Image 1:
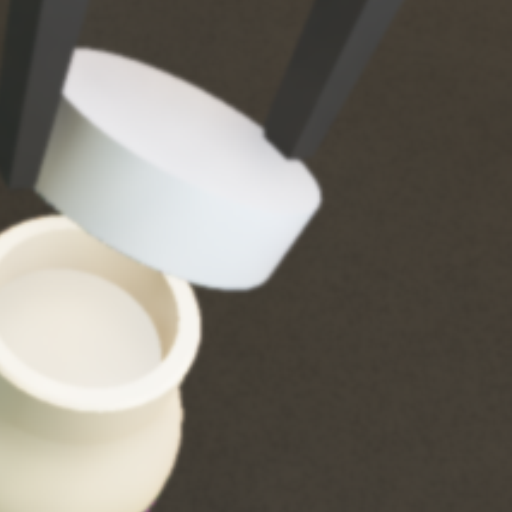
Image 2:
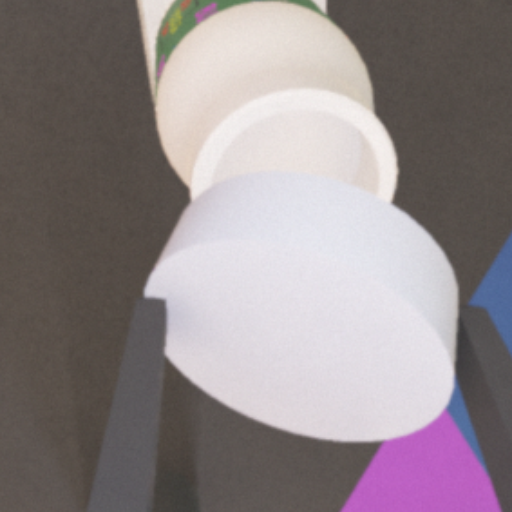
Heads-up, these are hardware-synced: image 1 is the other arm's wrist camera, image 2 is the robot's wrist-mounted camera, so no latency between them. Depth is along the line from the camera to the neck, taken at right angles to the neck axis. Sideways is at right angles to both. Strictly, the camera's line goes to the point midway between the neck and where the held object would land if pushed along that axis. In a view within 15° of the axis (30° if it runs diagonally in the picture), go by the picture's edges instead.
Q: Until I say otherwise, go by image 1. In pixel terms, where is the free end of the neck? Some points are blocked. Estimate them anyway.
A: (83, 304)
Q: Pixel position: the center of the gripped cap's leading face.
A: (140, 199)
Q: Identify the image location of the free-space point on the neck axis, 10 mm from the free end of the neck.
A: (92, 278)
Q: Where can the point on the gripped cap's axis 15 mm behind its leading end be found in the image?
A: (179, 134)
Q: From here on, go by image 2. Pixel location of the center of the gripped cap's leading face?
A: (308, 278)
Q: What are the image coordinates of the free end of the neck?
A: (296, 188)
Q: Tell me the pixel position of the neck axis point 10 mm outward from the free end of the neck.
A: (304, 210)
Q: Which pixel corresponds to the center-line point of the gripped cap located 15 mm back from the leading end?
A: (290, 341)
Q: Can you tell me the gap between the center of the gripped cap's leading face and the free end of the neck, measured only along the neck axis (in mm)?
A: 34.7 mm
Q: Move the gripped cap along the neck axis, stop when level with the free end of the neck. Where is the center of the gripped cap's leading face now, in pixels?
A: (277, 189)
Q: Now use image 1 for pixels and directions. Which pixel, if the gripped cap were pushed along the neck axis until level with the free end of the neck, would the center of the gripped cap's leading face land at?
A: (102, 299)
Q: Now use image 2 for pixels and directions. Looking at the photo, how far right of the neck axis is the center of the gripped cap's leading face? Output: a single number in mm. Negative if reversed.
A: -4.5
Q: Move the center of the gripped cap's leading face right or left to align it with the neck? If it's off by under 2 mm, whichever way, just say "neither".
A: right
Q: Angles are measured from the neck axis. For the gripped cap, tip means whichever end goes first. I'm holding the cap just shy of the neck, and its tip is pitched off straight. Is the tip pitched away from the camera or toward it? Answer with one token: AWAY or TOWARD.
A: TOWARD
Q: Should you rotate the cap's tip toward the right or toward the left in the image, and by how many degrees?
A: Toward the left, 28°
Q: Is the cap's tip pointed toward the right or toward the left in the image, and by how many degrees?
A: Toward the right, 28°
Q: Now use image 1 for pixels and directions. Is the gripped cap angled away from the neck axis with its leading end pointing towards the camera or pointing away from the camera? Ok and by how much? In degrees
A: towards, 26°
